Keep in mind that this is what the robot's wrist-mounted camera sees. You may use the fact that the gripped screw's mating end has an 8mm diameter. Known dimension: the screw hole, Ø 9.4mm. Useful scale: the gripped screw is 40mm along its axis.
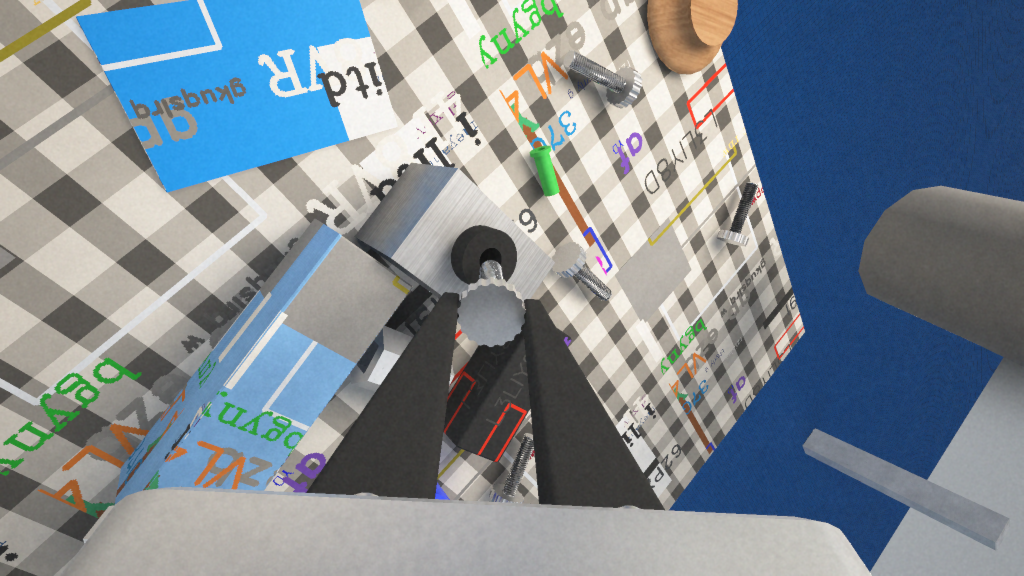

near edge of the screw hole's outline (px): (480, 256)
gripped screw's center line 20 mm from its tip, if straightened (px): (522, 284)

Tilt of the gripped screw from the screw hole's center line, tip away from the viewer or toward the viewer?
away
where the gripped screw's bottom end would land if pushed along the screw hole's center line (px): (482, 266)

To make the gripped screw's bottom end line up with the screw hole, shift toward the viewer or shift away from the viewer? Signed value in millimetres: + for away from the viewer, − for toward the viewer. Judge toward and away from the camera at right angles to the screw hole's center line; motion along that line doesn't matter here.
2.4

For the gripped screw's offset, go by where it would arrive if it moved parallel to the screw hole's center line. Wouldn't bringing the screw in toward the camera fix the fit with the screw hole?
No

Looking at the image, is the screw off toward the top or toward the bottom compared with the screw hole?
It's off toward the bottom of the image.
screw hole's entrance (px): (490, 260)
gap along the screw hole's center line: 6.4 mm

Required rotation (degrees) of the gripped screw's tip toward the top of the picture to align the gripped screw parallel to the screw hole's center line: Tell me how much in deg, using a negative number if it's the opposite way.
-16

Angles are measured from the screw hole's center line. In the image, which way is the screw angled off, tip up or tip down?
Tip up
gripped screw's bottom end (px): (490, 270)
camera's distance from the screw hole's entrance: 18.4 cm
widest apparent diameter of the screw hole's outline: 26 px
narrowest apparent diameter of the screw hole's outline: 22 px
